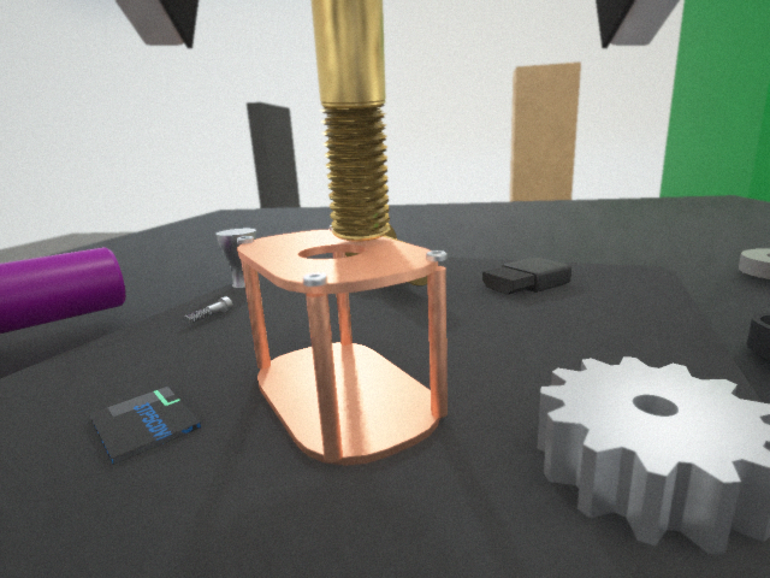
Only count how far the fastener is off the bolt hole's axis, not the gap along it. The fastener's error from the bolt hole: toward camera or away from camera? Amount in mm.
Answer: Away from camera, 14.4 mm.
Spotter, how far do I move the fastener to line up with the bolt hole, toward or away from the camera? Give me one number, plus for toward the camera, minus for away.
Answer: +14.4 mm
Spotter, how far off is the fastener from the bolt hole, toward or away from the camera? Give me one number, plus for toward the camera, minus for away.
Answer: -14.4 mm
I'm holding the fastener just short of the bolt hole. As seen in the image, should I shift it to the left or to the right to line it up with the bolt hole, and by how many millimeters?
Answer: To the left, 9.6 mm
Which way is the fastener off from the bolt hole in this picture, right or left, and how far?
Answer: Right, 9.6 mm
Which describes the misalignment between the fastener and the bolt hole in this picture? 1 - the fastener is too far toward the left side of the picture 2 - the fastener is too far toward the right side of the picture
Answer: 2
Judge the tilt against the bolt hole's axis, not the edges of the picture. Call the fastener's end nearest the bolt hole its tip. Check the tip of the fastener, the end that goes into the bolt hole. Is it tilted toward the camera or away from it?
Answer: Away from it
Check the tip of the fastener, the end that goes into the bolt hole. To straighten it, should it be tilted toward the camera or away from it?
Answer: Toward the camera
